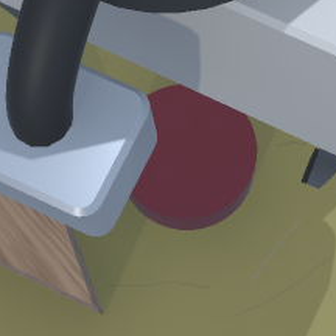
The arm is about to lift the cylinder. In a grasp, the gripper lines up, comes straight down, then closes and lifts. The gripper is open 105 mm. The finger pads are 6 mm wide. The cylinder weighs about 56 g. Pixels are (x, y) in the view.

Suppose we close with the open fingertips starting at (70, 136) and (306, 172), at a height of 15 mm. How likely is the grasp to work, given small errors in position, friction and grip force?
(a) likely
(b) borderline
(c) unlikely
a
